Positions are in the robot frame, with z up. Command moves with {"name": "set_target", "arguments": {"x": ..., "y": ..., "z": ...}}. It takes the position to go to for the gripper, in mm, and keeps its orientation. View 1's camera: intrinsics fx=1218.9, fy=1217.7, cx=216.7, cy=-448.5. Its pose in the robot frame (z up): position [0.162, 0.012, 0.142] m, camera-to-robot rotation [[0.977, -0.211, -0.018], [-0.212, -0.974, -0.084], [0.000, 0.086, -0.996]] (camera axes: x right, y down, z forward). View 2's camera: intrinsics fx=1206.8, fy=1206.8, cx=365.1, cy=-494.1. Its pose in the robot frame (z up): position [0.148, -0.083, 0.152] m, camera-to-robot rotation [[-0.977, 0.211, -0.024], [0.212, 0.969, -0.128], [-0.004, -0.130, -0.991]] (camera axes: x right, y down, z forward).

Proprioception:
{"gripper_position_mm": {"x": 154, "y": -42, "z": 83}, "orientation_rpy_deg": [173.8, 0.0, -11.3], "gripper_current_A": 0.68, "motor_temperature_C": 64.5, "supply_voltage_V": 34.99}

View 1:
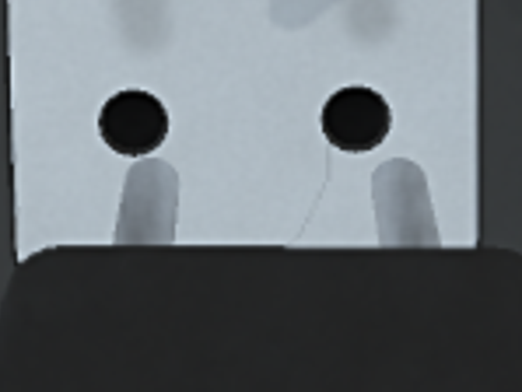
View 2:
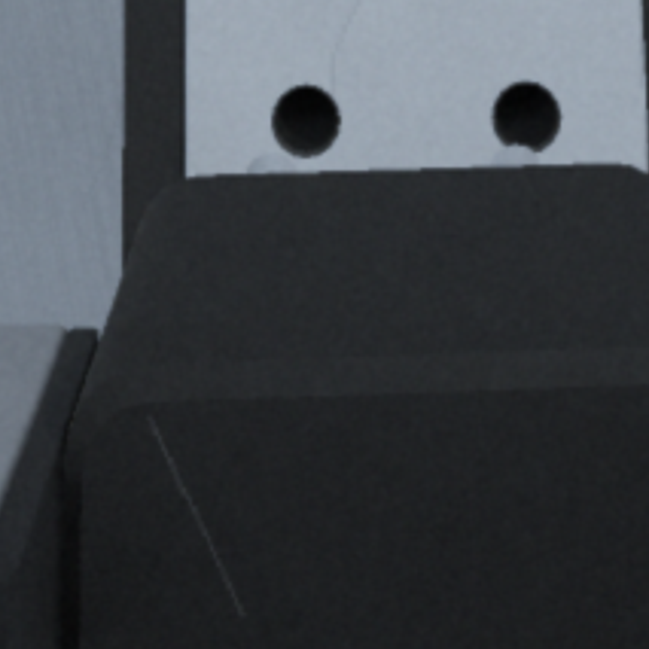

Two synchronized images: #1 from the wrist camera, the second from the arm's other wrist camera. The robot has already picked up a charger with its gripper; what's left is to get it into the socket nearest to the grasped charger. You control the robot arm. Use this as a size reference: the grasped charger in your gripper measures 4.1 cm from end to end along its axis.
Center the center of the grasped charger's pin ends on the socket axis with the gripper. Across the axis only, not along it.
{"name": "set_target", "arguments": {"x": 152, "y": -42, "z": 83}}

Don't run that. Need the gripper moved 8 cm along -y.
{"name": "set_target", "arguments": {"x": 154, "y": -122, "z": 83}}
